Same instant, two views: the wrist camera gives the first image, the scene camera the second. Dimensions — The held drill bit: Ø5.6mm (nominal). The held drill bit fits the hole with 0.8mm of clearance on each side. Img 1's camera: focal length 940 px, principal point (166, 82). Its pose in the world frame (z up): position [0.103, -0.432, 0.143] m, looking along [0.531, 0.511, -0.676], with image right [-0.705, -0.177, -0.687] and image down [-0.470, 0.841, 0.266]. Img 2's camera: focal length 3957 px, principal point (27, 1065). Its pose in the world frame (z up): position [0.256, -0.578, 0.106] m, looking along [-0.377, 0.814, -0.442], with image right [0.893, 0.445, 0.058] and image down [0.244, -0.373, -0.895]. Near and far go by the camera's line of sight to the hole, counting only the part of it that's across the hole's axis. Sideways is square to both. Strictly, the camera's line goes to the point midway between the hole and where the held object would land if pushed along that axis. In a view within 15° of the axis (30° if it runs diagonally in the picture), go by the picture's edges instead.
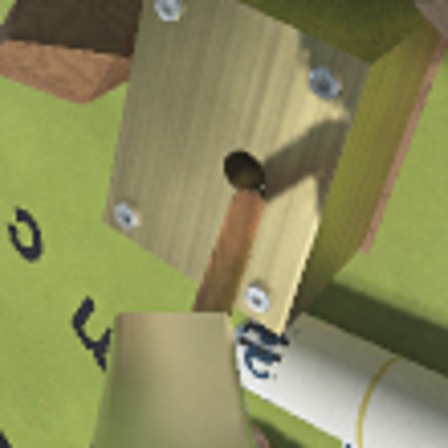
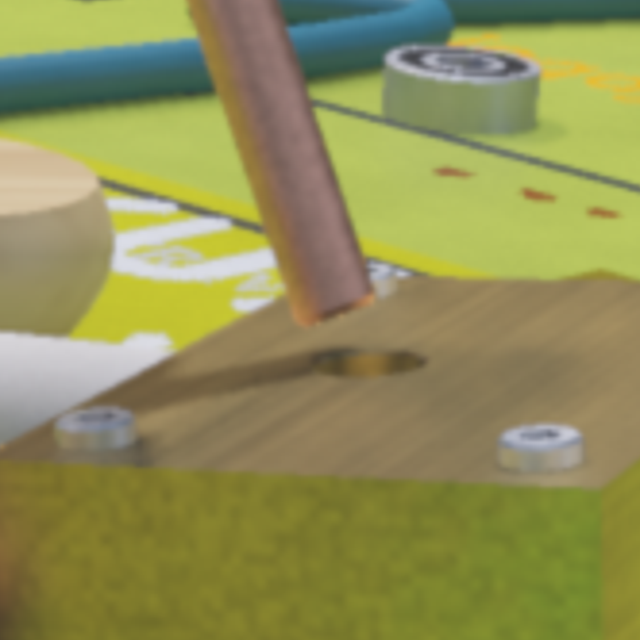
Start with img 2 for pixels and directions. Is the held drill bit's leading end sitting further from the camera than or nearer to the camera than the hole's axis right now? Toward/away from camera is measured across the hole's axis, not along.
further

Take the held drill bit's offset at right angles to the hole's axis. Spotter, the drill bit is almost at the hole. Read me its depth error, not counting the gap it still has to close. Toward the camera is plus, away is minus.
-3.8 mm

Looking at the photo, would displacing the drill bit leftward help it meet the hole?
No

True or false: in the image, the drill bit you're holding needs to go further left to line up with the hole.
False

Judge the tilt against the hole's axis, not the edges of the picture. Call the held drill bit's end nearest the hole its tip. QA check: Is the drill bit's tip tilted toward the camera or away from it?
The tip is tilted 12° toward the camera.

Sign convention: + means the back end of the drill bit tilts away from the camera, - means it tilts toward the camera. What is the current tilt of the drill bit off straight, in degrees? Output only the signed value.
+12

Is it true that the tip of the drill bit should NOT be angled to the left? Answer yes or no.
no
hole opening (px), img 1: (243, 172)
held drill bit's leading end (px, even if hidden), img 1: (248, 201)
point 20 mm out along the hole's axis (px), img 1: (173, 228)
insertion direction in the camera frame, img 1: [0.58, -0.33, 0.75]
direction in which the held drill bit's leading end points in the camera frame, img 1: [0.28, -0.52, 0.80]
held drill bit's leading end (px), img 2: (338, 315)
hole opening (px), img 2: (369, 363)
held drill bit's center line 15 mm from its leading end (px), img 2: (263, 93)
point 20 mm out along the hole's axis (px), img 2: (356, 48)
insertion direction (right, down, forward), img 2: [0.07, 0.92, 0.38]
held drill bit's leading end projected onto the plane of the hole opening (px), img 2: (340, 352)
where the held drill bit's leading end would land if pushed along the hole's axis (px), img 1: (256, 195)
